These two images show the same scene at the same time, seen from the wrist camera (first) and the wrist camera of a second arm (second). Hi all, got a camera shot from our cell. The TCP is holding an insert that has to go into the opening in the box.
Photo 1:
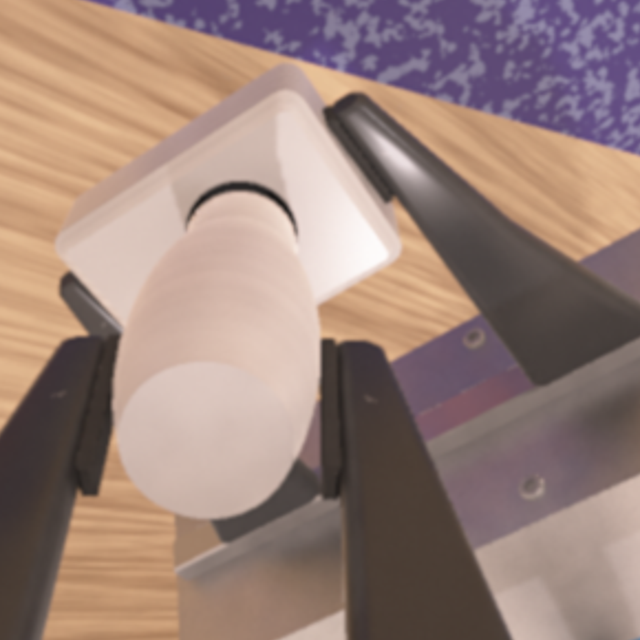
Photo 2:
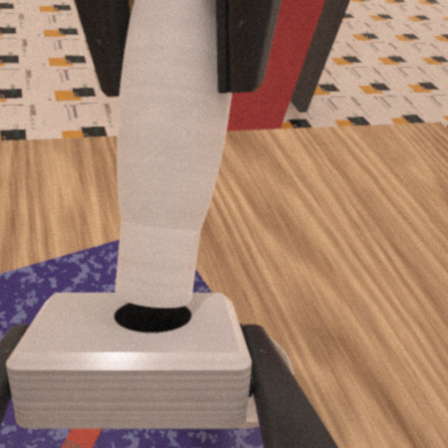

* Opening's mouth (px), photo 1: (241, 232)
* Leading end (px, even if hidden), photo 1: (240, 244)
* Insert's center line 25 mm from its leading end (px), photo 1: (231, 298)
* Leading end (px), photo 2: (153, 297)
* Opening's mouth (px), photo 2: (153, 314)
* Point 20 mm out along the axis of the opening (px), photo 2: (151, 226)
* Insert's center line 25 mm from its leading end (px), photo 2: (166, 179)
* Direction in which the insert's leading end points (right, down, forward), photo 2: [-0.12, 0.96, 0.25]
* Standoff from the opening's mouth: 4 mm
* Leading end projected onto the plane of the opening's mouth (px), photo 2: (153, 314)
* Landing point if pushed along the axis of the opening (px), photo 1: (242, 232)
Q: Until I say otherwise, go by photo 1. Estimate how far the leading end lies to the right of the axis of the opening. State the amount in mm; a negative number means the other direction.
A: 0
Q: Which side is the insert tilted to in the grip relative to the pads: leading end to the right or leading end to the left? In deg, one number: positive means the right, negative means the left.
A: -1
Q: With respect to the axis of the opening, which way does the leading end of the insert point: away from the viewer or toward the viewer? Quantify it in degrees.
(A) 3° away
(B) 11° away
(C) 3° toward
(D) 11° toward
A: B
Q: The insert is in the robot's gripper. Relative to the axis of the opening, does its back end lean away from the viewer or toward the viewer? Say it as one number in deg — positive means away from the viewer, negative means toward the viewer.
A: -11
